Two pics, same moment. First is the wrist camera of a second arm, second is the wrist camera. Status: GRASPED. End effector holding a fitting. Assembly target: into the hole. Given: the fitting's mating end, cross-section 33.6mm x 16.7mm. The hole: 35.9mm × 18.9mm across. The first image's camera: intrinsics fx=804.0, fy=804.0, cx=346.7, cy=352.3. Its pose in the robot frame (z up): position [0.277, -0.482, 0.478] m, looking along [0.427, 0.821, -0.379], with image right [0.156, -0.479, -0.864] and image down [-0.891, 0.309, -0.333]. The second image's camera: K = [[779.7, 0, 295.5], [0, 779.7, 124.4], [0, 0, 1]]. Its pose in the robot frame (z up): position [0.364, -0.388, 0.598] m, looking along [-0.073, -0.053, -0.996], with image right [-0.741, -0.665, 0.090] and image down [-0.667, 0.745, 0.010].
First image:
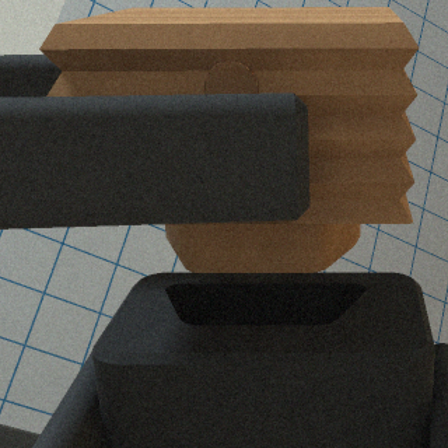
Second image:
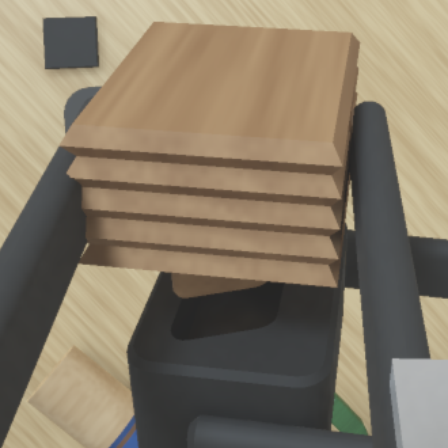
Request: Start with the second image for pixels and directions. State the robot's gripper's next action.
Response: It's lined up and straight, so push it straight in.
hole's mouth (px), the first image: (262, 303)
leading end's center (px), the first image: (260, 256)
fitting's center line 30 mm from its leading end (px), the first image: (249, 66)
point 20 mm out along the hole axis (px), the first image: (256, 187)
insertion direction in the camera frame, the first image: [0.00, 0.90, 0.44]
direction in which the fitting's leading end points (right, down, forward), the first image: [0.00, 0.90, 0.44]
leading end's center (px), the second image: (235, 246)
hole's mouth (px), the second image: (237, 279)
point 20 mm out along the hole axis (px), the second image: (234, 196)
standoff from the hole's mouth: 8.4 mm
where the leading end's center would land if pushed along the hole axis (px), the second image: (236, 280)
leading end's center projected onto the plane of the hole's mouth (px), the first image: (262, 302)

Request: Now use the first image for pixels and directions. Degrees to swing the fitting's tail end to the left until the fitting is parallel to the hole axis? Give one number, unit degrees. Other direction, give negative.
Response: 0

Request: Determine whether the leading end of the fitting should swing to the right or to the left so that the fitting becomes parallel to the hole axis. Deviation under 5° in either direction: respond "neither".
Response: neither
